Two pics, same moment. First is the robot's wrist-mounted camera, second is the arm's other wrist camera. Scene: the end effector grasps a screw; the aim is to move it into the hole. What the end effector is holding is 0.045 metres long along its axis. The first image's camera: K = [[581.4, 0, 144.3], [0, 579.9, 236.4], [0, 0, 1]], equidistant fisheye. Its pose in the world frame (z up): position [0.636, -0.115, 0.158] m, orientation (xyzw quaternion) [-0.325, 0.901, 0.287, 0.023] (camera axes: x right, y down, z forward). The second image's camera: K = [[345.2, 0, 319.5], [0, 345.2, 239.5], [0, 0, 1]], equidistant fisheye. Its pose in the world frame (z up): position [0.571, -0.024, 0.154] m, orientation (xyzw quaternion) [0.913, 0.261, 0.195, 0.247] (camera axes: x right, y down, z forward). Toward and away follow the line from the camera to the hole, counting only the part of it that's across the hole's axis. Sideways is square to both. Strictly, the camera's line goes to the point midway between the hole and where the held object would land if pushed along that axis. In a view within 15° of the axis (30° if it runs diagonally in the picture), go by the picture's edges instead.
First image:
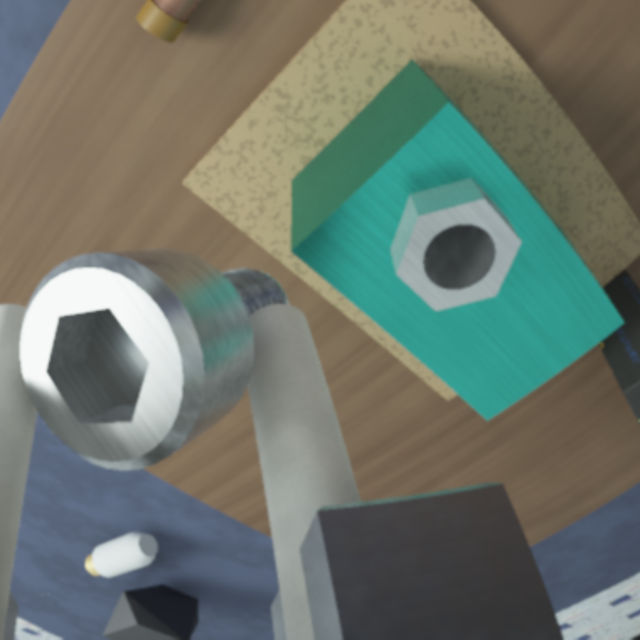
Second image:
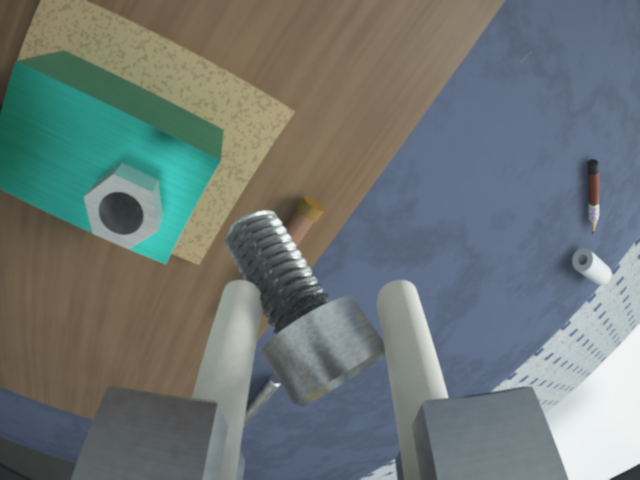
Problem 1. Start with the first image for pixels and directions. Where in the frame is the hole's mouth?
x=459, y=258
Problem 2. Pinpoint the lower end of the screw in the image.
x=249, y=312
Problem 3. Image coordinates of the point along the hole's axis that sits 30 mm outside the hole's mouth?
x=495, y=351
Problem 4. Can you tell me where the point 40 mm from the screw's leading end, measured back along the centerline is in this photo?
x=121, y=358
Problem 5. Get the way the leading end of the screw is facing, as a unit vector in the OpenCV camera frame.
[0.52, -0.02, 0.85]
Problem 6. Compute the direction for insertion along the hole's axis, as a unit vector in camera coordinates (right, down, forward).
[0.23, -0.50, 0.83]
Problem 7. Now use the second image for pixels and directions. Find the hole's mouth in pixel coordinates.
x=120, y=214
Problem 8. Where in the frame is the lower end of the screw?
x=250, y=228
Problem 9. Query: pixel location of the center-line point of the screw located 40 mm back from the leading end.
x=332, y=363
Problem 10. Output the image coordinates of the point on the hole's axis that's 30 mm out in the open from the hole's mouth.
x=94, y=270
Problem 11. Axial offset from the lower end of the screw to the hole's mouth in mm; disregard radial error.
23.8 mm
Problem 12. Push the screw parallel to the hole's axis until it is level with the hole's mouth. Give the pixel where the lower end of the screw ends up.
x=246, y=189
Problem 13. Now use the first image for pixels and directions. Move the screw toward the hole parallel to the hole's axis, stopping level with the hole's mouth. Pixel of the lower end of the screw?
x=258, y=242
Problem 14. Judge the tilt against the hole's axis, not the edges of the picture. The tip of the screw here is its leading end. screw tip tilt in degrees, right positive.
10.5
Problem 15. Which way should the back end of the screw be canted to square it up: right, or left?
It should be canted right.
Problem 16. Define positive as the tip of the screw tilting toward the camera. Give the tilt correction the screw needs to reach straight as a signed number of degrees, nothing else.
31.3
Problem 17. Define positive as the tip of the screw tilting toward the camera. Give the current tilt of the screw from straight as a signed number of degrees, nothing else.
-31.3
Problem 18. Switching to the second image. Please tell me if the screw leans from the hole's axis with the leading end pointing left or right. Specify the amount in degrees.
left, 29.1°
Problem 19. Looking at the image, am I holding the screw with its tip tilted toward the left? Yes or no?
Yes
